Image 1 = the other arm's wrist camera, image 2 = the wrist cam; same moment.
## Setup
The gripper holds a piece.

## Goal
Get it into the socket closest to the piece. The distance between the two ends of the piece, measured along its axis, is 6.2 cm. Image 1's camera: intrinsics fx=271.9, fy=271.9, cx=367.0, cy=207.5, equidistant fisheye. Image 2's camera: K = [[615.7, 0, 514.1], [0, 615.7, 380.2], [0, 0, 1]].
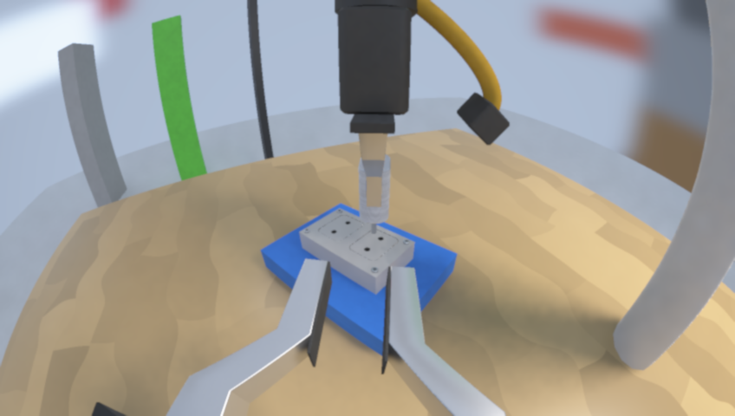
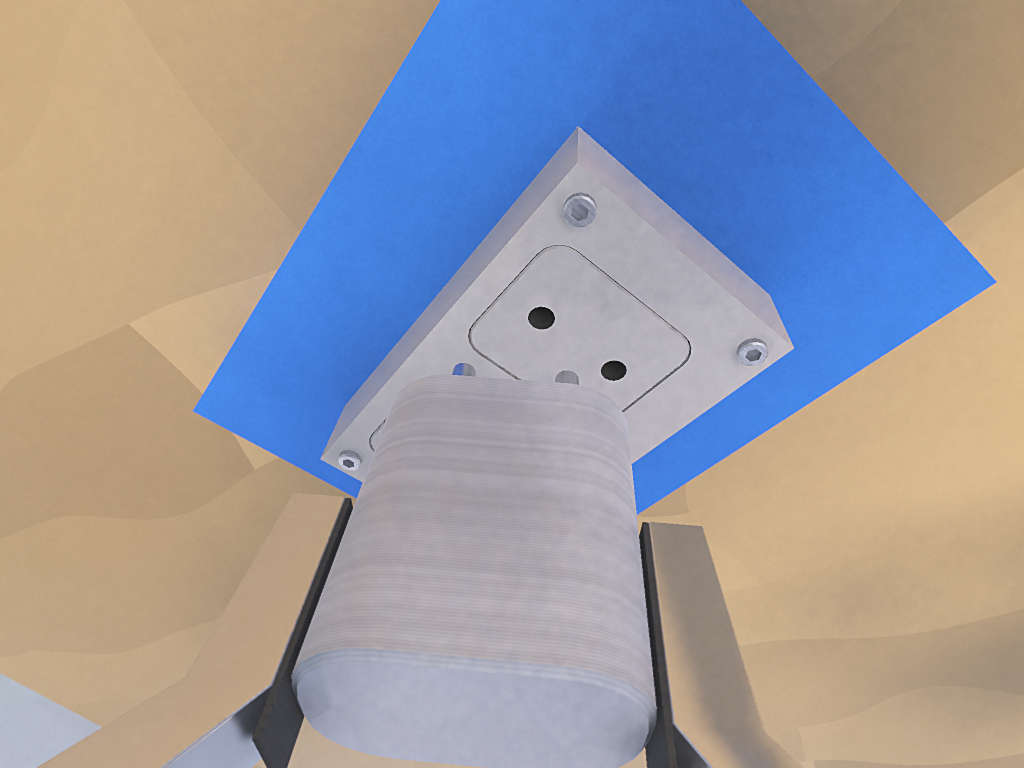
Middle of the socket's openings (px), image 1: (374, 243)
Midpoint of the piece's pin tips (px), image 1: (374, 226)
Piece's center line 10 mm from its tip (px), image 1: (374, 217)
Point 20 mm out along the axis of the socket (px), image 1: (373, 225)
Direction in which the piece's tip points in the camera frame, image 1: [0.00, 0.85, 0.53]
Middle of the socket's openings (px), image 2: (578, 345)
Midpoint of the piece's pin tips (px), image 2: (515, 374)
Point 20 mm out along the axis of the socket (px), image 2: (577, 412)
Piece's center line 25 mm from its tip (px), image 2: (503, 472)
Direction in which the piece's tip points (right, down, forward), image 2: [0.08, -0.61, 0.79]
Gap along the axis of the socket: 10.5 mm
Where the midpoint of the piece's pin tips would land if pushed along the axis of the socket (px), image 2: (520, 342)
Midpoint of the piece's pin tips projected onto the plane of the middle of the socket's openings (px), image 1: (374, 235)
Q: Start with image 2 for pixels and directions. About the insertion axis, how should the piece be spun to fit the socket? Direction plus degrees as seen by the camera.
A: CW 36°
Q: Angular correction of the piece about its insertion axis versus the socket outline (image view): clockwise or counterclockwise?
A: clockwise
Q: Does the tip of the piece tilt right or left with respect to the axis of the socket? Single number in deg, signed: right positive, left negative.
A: -1
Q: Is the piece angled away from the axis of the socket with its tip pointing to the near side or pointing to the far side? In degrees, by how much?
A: Far side, 1 degree
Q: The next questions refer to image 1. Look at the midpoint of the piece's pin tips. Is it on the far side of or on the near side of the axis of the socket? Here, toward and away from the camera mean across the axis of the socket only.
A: Far side
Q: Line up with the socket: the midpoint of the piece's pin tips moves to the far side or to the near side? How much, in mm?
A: Near side, 11.5 mm
